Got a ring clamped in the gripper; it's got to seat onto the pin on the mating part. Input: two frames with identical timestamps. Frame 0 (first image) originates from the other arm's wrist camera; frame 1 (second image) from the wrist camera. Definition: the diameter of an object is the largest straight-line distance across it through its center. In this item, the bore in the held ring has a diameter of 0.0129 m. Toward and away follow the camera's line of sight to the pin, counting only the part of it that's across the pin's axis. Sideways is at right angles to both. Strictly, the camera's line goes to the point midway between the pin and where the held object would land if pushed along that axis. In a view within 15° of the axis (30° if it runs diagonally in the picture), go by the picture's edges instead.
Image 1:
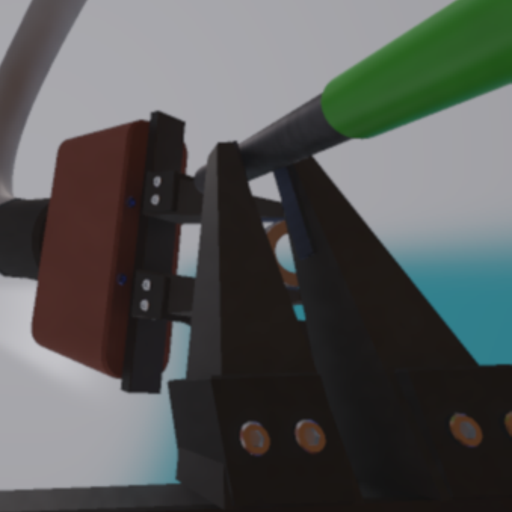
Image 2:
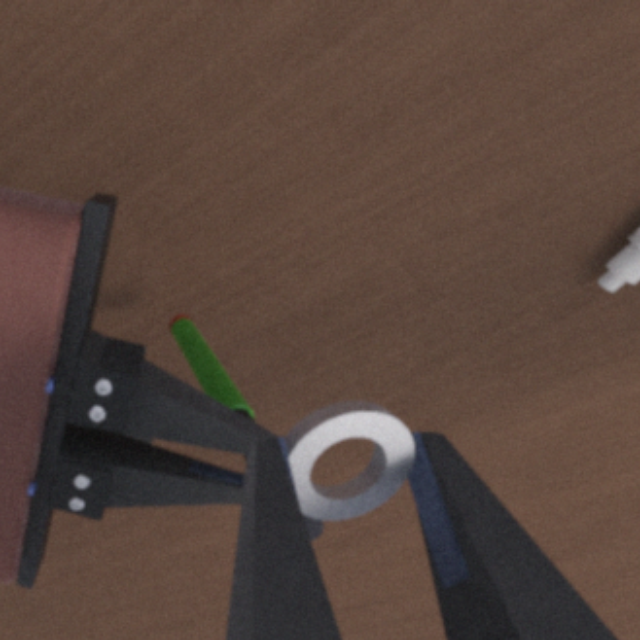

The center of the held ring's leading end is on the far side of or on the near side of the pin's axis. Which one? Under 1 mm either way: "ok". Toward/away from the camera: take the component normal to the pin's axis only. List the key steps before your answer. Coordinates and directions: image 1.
Image 1: leading end at (295, 252), pin at (209, 180)
Image 2: leading end at (336, 455), pin at (306, 530)
Let g be the gap along the axis, d the offset away from image 1's camera, and s the offset downward in image 1
s ≈ 26.5 mm
In image 1 it looks -11.7 mm out along the axis: 0.39 g - 0.89 d + 0.22 s = -11.7
In image 2 it looks -9.0 mm out along the axis: 0.7 g - 0.41 d - 0.59 s = -9.0
Solving: g = 28.3 mm, d = 32.1 mm
=> Far side
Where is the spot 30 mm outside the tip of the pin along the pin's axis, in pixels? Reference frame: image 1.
(177, 196)
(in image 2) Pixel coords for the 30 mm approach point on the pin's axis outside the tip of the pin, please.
(360, 618)
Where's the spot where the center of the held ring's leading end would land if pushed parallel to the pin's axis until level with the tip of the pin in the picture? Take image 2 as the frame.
(281, 389)
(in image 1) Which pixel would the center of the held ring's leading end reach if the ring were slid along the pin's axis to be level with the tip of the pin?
(352, 249)
